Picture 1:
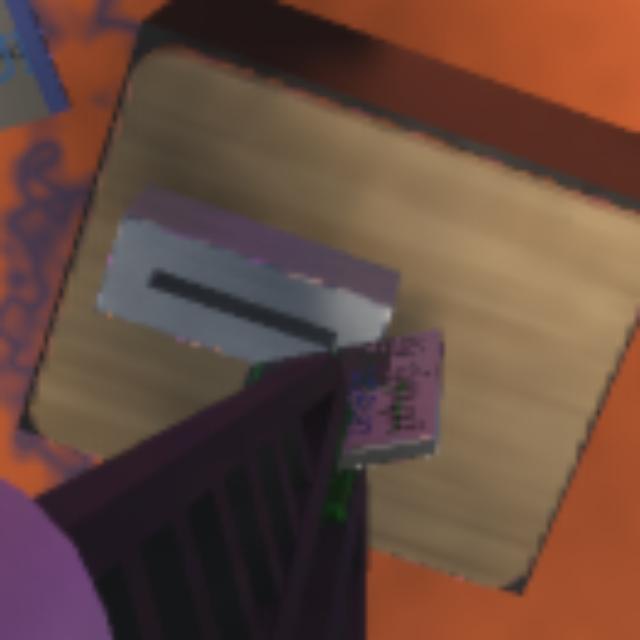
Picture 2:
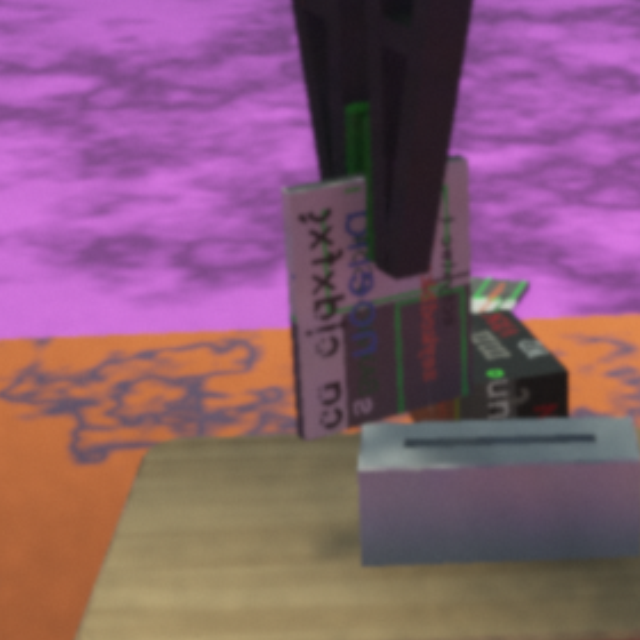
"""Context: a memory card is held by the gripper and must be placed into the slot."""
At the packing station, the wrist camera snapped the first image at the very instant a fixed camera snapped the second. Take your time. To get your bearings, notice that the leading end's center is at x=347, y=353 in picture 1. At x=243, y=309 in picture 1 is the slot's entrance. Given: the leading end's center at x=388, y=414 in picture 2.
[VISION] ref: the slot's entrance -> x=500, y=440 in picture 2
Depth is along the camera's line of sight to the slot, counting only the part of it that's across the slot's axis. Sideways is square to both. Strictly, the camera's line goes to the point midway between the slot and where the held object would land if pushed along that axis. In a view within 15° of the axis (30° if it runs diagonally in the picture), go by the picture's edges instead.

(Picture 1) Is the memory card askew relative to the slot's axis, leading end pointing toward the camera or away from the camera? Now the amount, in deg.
Away, 1 degree

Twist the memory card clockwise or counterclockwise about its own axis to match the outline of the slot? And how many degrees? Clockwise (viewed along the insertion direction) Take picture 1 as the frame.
Clockwise, 31 degrees

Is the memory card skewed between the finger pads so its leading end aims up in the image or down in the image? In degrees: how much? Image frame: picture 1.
Hard to tell from this view: somewhere between 12 degrees up and 17 degrees down. A closer look or another angle would help.
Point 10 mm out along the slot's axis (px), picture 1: x=229, y=338
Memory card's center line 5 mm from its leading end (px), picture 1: x=344, y=368
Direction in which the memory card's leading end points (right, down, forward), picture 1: [-0.01, -0.27, 0.96]
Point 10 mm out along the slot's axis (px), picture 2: x=499, y=368
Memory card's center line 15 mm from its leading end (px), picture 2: x=383, y=304
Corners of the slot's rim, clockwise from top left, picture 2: x=404, y=439, x=594, y=433, x=596, y=442, x=403, y=447
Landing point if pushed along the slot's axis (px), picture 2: x=389, y=446
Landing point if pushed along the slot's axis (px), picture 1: x=350, y=340

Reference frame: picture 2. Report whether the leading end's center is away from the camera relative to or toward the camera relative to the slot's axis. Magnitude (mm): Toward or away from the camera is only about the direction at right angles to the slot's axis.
Toward, 1 mm
